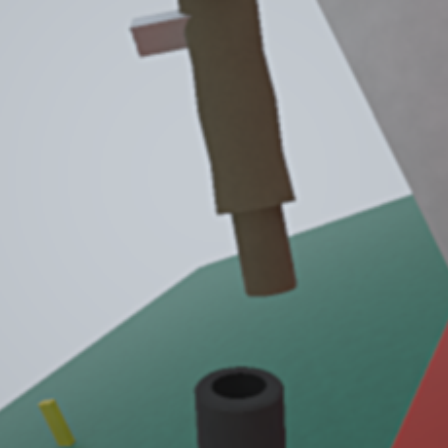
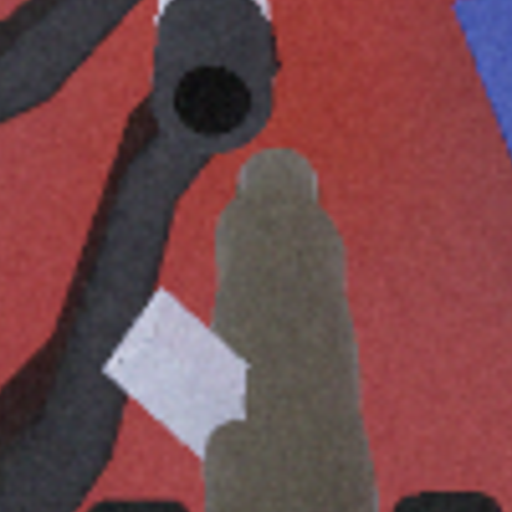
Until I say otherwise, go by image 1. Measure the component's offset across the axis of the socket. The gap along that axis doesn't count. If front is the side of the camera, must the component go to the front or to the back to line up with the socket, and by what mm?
To the front, 3 mm.
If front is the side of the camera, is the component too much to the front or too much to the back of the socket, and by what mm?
Too much to the back, 3 mm.
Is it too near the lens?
No
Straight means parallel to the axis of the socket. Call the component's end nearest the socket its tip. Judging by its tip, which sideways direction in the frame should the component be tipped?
Left
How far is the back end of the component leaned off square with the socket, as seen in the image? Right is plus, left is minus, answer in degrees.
-8°
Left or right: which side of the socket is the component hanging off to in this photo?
right
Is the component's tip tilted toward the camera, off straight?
Yes.
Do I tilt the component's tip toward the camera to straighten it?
No.
